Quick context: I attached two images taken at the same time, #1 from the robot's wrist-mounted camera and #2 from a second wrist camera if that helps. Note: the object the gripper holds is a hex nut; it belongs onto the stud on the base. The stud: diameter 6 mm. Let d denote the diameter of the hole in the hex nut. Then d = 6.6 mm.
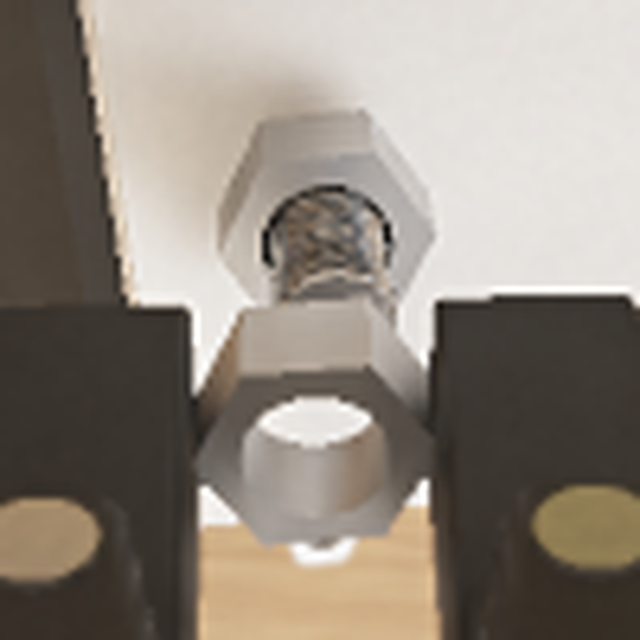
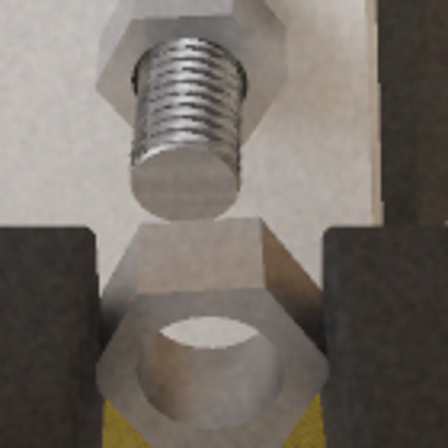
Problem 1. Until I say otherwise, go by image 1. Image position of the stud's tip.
(336, 328)
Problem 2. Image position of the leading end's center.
(314, 386)
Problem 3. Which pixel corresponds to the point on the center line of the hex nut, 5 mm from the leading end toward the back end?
(316, 458)
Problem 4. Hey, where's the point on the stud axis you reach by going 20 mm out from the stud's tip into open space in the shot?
(363, 570)
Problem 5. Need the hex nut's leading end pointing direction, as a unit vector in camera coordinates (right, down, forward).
[-0.02, -0.76, 0.65]
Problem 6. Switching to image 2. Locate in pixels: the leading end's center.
(208, 295)
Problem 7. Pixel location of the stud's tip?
(184, 186)
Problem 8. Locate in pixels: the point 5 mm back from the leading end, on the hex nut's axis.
(210, 372)
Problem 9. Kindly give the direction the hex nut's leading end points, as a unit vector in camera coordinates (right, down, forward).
[0.06, -0.43, 0.90]
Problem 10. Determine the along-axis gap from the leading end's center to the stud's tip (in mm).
6.6
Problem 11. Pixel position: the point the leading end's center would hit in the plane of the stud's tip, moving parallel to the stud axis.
(211, 197)
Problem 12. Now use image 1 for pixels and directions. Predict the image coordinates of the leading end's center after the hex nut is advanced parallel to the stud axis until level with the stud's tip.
(307, 315)
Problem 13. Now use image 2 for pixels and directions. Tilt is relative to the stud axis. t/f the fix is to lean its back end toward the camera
false
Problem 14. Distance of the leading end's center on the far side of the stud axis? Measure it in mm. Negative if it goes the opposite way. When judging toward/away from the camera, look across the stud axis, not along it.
0.7
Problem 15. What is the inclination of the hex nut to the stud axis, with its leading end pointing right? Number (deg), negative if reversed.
-2
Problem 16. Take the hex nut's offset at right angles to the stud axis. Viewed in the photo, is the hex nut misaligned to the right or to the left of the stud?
Right
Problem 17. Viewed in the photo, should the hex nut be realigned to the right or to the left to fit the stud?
Left
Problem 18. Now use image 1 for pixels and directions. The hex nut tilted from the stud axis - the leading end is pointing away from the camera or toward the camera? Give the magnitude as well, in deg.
7° toward
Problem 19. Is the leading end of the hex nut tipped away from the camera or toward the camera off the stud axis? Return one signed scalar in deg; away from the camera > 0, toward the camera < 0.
-7
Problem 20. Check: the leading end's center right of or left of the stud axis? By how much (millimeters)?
1.3 mm left
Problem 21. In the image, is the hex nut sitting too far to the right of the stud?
No
